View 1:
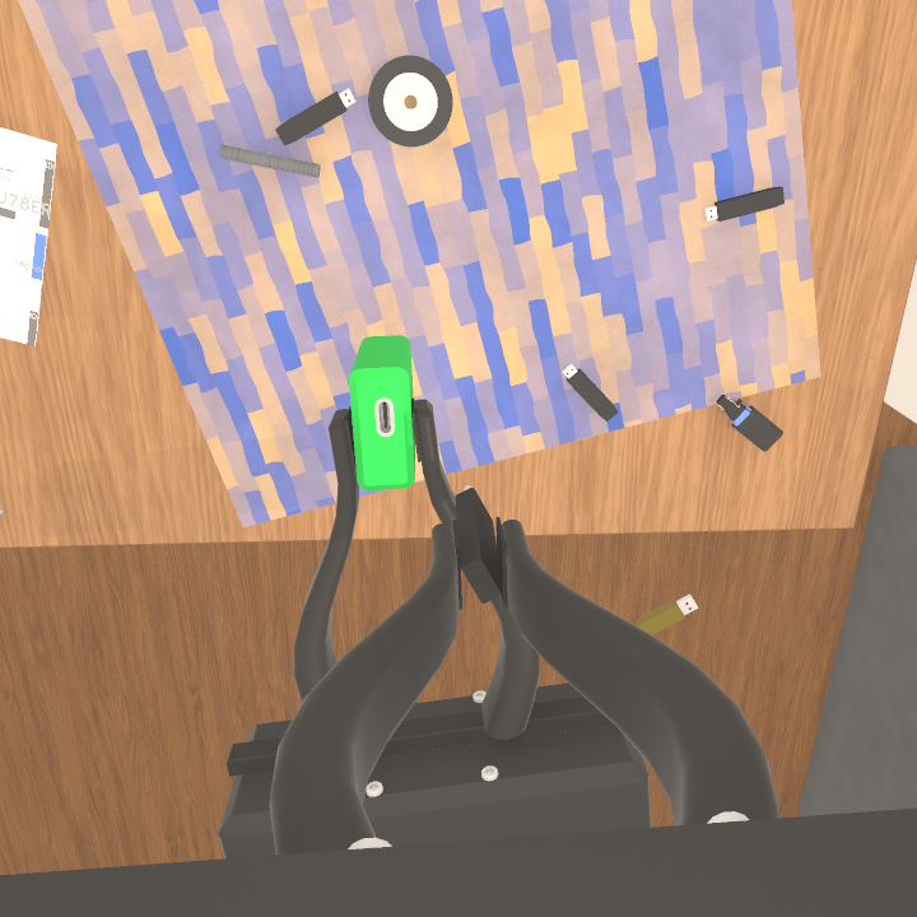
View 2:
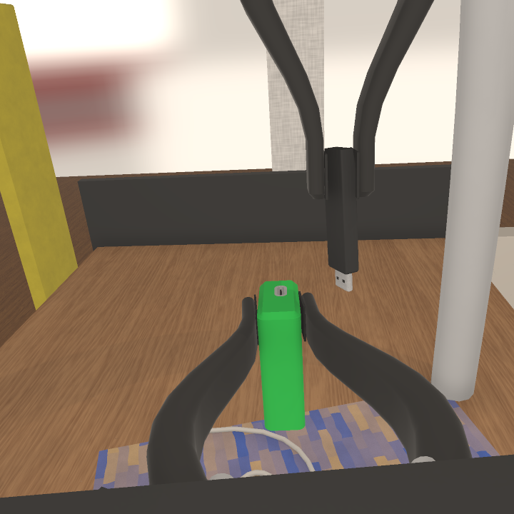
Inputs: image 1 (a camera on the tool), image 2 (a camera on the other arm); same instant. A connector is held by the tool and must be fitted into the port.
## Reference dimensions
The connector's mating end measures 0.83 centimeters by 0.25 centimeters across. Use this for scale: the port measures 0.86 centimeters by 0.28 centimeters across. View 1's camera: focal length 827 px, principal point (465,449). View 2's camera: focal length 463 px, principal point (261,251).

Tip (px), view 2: (344,287)
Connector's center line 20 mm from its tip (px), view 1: (476,529)
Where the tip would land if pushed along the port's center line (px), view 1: (471,486)
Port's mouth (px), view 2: (280,290)
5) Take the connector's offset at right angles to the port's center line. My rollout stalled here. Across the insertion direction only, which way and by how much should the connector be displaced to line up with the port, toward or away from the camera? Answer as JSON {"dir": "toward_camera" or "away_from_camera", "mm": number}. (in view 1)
{"dir": "toward_camera", "mm": 20.7}
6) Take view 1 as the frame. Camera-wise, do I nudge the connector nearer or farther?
nearer
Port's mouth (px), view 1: (384,417)
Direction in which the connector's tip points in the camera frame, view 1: [-0.03, -0.31, 0.95]
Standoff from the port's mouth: 9.0 mm
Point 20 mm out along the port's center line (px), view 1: (381,439)
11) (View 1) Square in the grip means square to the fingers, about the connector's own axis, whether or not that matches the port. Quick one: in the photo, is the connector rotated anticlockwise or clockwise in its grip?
It's rotated anticlockwise in its grip.
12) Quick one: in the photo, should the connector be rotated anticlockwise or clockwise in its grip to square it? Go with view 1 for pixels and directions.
It should be rotated clockwise in its grip.
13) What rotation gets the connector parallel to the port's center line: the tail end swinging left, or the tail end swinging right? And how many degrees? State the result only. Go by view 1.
2° right
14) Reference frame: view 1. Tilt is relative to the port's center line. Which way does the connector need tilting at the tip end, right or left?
Left
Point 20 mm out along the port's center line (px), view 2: (278,242)
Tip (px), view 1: (473,498)
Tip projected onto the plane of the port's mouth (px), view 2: (344,311)
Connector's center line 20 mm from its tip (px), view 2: (341,232)
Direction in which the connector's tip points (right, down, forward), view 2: [0.09, 0.95, 0.31]
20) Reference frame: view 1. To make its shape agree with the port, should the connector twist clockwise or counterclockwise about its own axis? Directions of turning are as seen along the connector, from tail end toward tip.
Clockwise
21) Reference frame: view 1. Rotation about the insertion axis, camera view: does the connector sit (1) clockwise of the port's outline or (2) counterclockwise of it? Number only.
2
